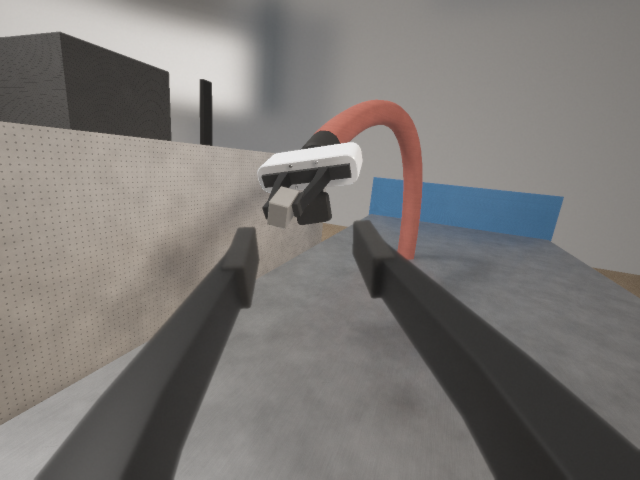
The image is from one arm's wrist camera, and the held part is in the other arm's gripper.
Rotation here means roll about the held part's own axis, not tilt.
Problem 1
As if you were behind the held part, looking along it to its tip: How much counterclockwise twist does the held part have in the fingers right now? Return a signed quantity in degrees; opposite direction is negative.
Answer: +22

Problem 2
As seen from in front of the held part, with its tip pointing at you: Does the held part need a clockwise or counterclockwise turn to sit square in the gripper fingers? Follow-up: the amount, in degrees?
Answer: Counterclockwise, 22°

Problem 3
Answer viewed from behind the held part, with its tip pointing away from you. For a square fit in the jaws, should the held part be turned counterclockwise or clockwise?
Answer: Clockwise
